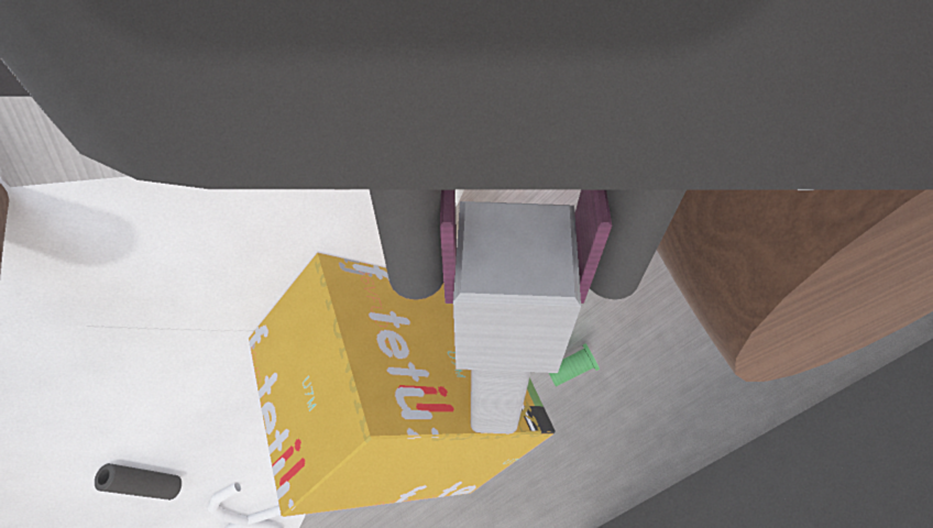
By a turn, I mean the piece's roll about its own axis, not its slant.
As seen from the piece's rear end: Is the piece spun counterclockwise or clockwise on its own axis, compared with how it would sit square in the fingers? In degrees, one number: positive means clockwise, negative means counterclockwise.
2.5
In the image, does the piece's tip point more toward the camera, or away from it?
Away
